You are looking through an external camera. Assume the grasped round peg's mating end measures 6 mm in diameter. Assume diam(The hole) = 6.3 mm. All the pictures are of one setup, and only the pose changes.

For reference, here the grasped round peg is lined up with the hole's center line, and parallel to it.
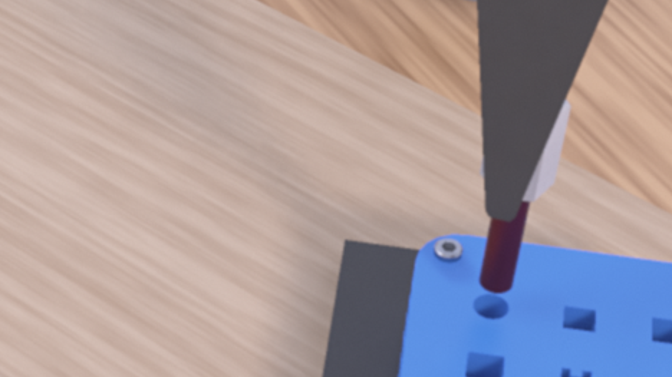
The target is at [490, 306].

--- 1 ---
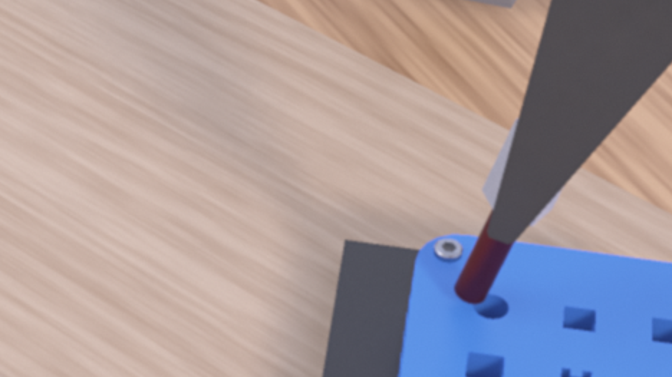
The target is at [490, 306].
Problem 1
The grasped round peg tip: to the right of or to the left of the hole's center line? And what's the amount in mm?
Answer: Left, 4.0 mm

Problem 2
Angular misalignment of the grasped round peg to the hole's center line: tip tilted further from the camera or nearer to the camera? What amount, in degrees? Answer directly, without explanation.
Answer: Further, 2°

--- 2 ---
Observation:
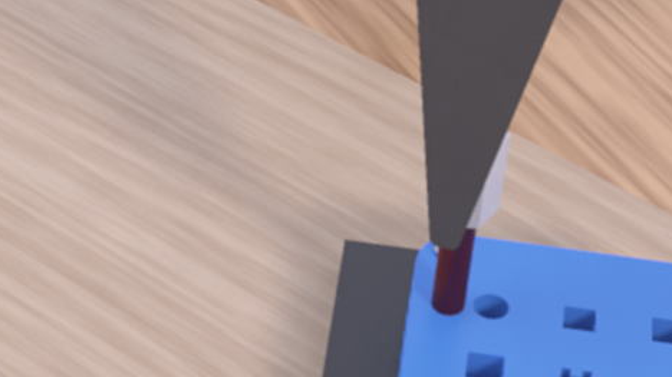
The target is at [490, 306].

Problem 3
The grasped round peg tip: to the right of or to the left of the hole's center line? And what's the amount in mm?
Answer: Left, 7.4 mm

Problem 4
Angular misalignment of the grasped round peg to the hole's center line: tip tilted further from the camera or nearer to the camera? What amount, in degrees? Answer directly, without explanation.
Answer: Further, 2°

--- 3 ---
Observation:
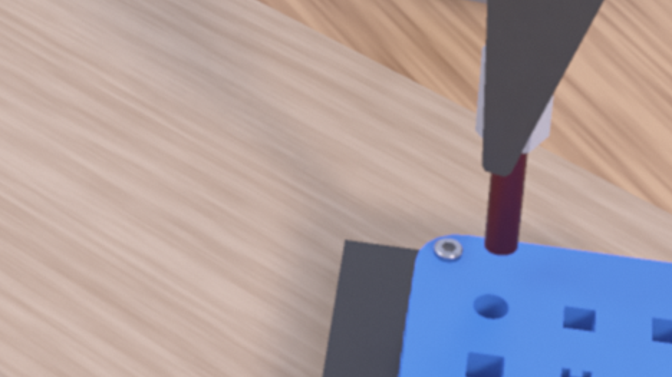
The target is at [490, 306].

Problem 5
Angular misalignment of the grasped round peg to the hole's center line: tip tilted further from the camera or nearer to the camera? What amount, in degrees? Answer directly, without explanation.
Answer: Nearer, 4°

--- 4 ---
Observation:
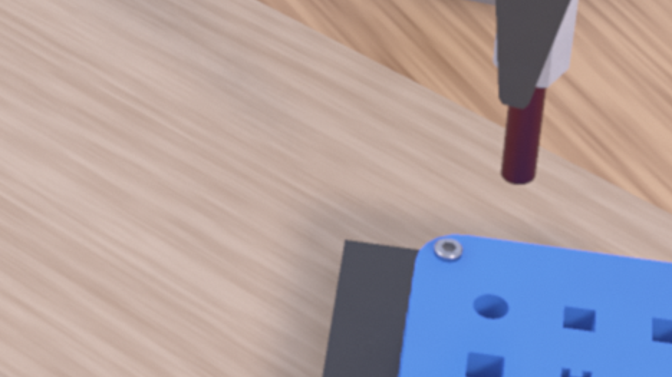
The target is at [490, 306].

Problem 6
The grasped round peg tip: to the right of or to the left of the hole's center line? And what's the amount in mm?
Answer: Right, 0.1 mm

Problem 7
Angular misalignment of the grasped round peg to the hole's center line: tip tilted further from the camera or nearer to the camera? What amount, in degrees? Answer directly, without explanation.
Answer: Further, 2°

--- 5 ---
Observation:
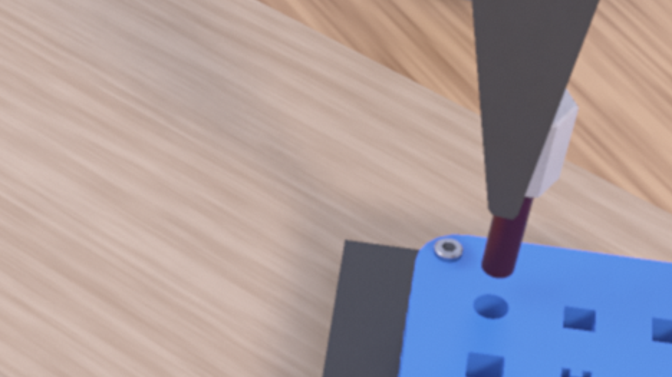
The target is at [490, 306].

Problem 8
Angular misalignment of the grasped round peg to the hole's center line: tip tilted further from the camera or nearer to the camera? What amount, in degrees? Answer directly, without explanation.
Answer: Further, 5°

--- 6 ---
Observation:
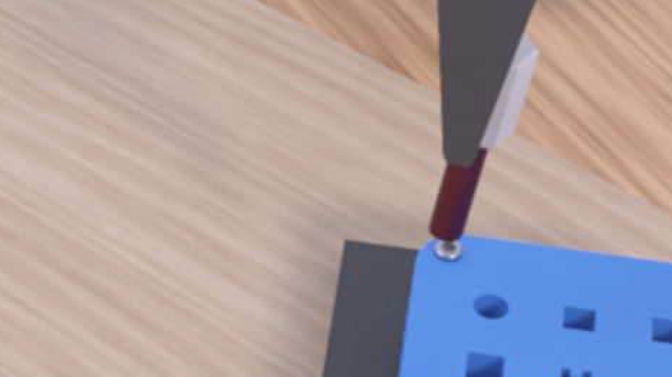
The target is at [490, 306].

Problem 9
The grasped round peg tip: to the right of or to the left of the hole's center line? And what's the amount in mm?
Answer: Left, 10.0 mm

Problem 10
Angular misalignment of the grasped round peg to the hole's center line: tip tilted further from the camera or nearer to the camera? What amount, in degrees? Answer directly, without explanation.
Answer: Further, 1°
